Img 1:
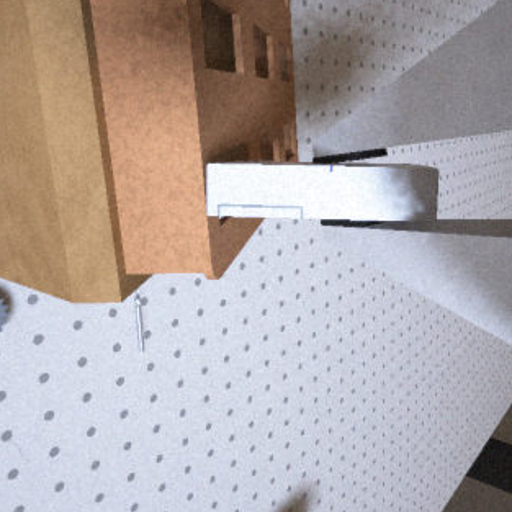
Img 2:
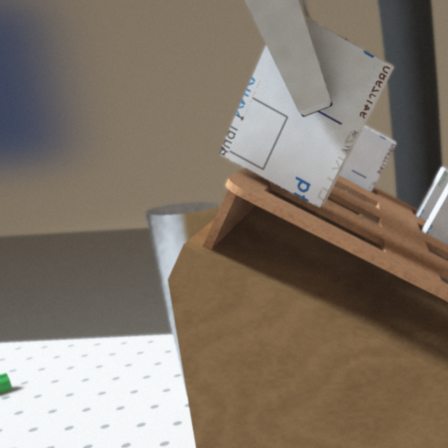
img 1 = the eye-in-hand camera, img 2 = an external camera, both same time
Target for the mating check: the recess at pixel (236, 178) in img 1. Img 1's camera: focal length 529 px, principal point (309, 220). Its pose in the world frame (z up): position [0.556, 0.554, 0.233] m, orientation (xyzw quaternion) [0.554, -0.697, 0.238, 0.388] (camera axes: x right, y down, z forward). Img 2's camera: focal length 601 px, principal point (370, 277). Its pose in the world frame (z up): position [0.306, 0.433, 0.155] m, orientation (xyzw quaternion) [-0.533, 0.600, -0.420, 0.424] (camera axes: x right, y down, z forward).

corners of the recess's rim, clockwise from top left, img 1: (213, 155), (248, 140), (252, 195), (220, 226)

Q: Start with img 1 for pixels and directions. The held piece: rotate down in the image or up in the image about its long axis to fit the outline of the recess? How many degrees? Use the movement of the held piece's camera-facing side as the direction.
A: down, 6°
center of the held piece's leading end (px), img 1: (226, 184)
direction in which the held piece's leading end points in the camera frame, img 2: [-0.47, 0.83, 0.30]
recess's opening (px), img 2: (327, 216)
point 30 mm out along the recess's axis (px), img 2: (365, 142)

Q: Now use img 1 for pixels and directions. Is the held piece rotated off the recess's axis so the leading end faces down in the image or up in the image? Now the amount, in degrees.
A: up, 3°
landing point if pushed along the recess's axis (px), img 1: (216, 184)
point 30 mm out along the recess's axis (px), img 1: (329, 175)

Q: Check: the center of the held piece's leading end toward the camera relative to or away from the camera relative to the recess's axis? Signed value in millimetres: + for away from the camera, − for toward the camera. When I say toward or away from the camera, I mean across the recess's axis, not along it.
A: -23.3

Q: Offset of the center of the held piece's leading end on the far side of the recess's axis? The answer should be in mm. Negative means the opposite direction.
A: -23.3
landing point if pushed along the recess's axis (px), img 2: (270, 186)
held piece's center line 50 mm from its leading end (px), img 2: (335, 48)

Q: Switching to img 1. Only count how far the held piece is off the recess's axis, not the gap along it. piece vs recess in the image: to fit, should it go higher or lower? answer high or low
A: high

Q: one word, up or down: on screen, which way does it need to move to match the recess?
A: up
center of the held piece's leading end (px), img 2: (273, 179)
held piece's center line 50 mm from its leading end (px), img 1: (409, 188)
